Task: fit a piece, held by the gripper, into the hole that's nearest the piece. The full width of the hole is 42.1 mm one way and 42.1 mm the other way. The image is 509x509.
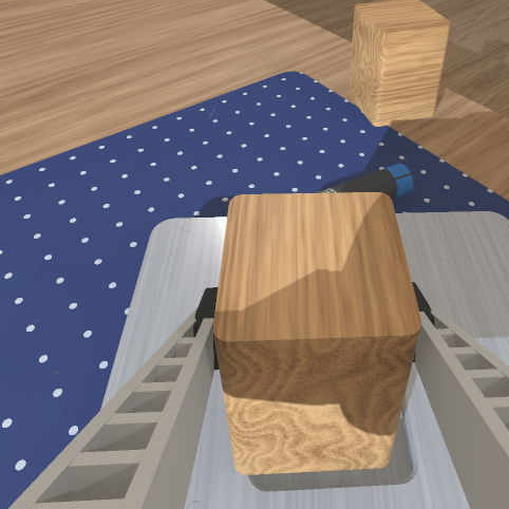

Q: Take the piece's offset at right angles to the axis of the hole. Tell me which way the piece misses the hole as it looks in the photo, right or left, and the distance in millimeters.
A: Left, 5.3 millimeters
